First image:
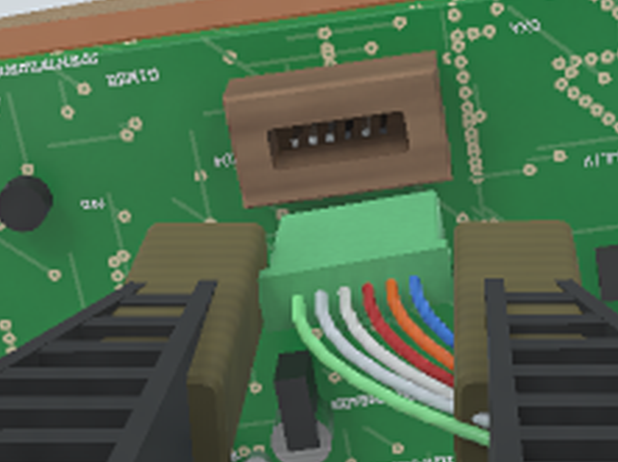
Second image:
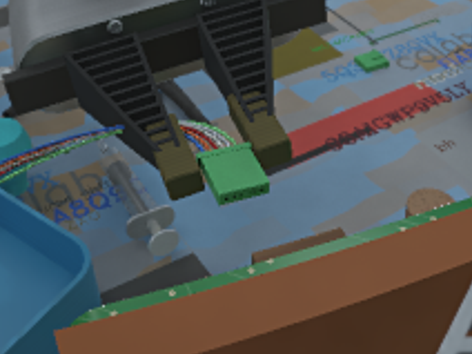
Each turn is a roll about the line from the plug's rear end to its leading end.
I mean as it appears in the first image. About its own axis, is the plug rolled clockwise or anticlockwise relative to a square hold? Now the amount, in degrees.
9 deg anticlockwise
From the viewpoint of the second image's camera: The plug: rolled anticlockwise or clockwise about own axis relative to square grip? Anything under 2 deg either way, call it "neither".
Clockwise
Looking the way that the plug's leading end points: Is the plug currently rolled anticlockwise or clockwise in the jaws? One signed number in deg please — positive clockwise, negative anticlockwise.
-9
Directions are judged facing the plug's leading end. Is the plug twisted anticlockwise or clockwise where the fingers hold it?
Clockwise
